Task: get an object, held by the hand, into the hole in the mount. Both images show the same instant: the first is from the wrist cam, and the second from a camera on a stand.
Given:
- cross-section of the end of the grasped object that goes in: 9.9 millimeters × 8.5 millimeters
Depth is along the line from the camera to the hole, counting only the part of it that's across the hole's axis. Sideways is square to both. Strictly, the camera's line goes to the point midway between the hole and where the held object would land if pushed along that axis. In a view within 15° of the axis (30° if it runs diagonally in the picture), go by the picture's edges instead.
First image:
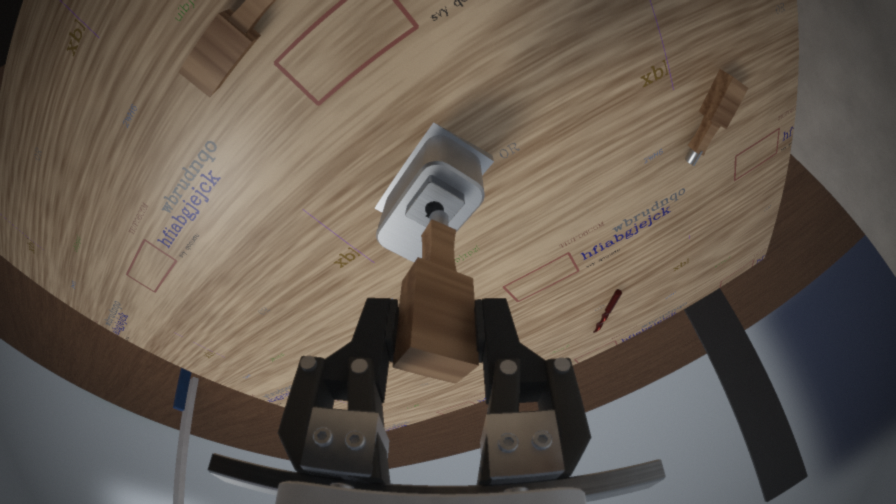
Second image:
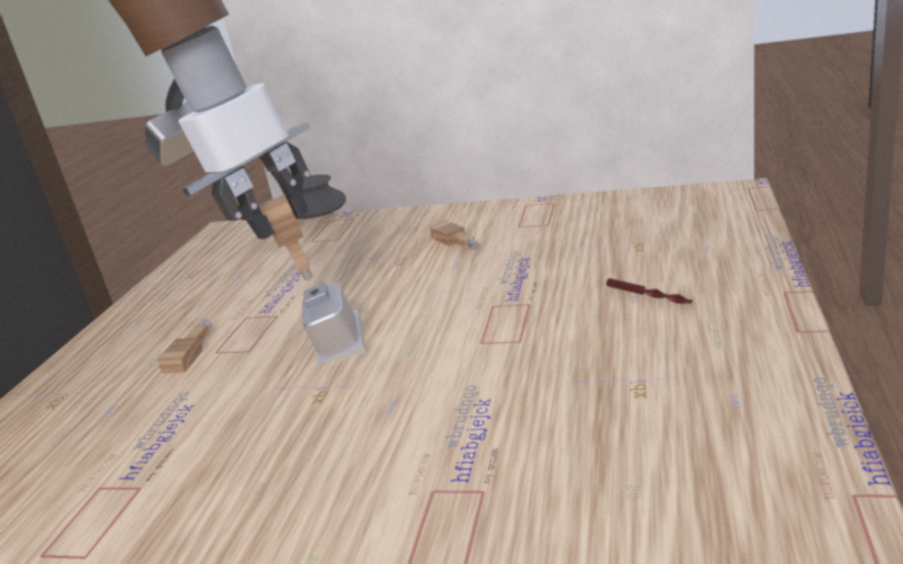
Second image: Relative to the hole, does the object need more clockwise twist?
Yes.

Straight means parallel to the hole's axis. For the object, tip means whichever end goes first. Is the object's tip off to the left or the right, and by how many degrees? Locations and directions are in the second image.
The left, 2°

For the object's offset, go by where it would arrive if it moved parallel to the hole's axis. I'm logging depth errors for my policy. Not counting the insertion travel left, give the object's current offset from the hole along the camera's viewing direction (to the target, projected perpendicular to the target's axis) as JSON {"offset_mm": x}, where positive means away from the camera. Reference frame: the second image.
{"offset_mm": 4.4}

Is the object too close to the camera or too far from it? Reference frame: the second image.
Too far

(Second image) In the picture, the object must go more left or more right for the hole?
More left

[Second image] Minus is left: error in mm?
1.0 mm
